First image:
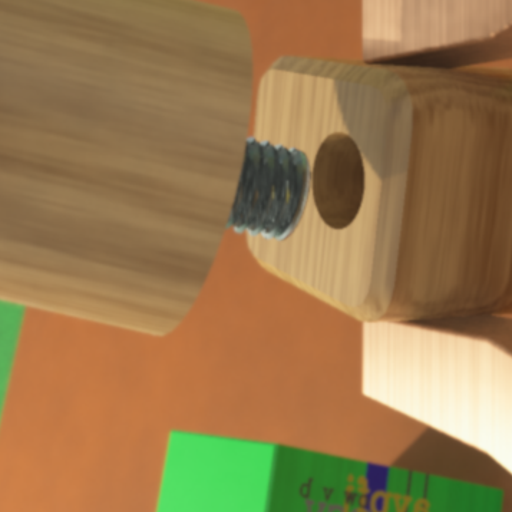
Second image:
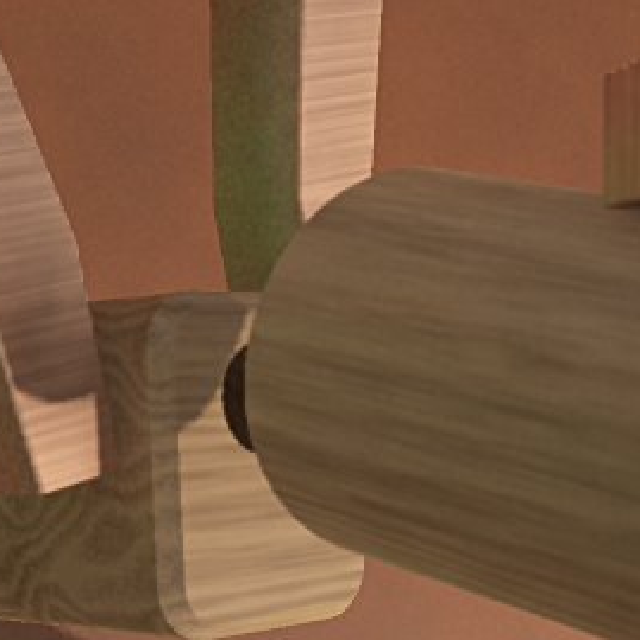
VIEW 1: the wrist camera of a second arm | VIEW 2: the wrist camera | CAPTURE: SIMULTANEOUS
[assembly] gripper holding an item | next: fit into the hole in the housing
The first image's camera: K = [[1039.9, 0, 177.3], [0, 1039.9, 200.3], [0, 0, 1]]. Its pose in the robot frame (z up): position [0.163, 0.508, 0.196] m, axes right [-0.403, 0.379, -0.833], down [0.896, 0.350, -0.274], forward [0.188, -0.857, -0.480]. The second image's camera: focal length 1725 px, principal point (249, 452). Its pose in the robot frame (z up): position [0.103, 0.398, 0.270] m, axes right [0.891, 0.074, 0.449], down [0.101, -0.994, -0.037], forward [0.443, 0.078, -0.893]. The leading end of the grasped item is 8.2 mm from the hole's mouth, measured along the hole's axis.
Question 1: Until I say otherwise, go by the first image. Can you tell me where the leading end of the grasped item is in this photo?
(292, 195)

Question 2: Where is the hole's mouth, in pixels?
(337, 180)

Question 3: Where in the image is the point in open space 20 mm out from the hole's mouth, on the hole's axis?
(171, 180)

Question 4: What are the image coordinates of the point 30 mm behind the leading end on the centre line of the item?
(6, 128)

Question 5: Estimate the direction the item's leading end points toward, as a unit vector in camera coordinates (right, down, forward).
[0.94, 0.21, 0.25]

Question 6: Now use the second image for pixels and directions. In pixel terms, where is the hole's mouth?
(264, 397)

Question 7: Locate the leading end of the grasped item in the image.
(331, 345)

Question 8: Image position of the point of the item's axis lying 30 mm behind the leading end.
(560, 401)

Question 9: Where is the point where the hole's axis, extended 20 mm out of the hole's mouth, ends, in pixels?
(428, 390)

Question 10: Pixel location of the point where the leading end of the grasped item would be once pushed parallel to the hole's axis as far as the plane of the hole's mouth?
(268, 349)

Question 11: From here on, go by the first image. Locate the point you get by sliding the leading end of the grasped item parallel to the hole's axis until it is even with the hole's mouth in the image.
(358, 195)

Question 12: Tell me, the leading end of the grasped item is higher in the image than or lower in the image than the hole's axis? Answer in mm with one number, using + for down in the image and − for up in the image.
+1.6

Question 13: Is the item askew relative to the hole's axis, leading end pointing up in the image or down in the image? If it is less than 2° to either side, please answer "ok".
down

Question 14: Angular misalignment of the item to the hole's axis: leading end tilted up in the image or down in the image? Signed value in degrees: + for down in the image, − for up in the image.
+13

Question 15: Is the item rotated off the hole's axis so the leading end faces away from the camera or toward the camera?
toward

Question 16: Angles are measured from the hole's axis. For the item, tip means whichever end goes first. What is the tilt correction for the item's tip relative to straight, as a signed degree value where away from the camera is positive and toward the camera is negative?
+9°

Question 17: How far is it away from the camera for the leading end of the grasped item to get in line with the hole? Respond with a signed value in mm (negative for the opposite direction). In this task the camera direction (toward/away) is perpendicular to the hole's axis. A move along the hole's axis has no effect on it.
+4.2

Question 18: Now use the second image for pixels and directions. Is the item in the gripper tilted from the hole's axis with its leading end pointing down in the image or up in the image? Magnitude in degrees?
up, 11°

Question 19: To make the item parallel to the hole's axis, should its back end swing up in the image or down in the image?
up
